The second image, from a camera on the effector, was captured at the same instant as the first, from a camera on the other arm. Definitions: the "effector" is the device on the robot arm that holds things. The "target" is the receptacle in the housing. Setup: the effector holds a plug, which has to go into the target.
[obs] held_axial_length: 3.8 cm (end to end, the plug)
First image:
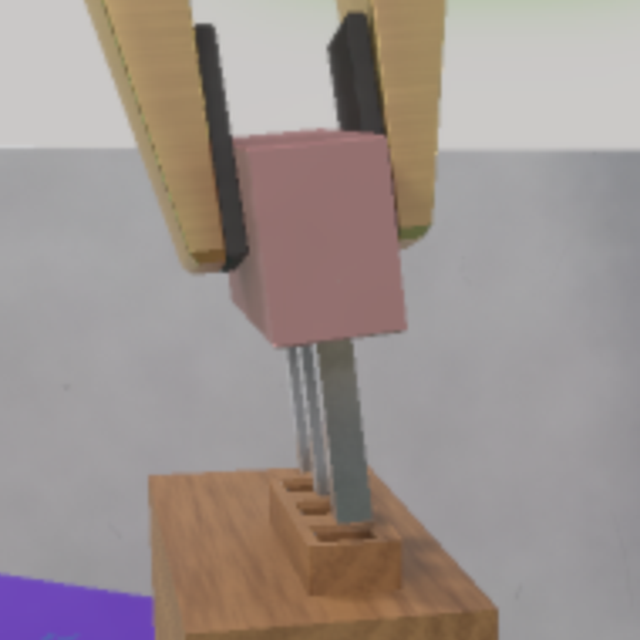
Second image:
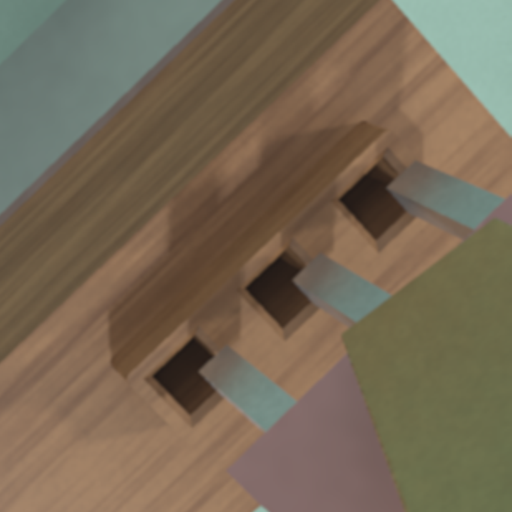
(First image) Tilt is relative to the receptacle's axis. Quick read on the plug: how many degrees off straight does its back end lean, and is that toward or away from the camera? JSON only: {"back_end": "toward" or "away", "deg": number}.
{"back_end": "toward", "deg": 2}

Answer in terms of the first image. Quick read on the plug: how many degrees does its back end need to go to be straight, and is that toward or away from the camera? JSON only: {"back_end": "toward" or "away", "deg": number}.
{"back_end": "away", "deg": 2}

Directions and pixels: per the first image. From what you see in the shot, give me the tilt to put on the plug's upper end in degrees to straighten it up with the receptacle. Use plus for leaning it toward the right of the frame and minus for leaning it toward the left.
6°

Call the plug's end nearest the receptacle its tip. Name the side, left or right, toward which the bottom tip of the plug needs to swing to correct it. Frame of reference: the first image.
left

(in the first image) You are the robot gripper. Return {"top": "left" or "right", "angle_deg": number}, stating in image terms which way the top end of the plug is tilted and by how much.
{"top": "left", "angle_deg": 6}

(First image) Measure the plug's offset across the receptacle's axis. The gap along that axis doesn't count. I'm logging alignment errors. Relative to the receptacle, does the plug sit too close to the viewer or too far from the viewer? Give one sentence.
It sits too close to the viewer.

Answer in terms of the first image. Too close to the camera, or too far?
Too close.
